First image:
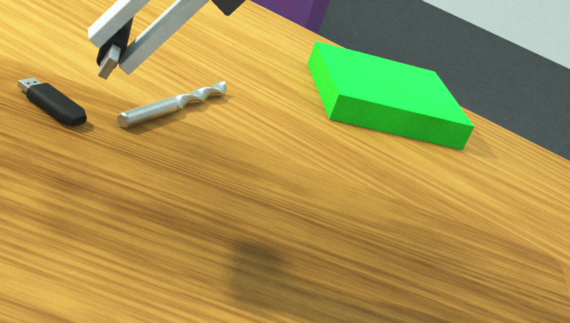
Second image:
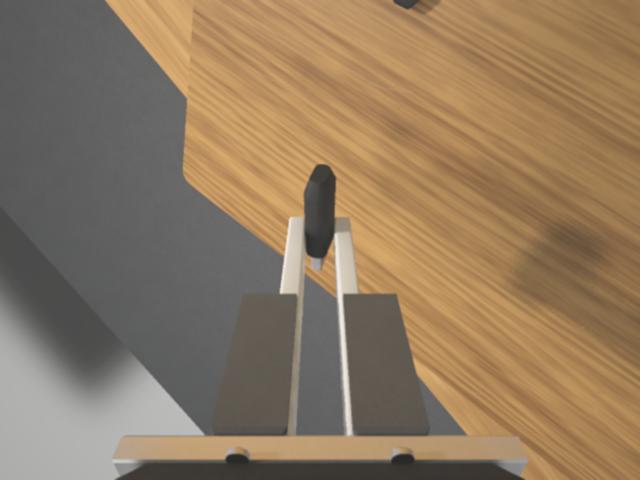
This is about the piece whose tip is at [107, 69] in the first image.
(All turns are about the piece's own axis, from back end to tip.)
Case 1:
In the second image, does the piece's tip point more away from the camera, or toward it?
Away

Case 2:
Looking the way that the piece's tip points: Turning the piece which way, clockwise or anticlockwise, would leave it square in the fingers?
Anticlockwise

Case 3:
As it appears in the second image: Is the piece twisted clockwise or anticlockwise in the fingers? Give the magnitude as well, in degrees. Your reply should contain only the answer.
Clockwise, 18 degrees

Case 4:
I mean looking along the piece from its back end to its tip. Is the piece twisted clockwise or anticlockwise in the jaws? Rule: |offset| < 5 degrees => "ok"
Clockwise

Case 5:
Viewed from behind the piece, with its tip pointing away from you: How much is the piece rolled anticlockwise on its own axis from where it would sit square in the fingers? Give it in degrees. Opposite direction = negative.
-18
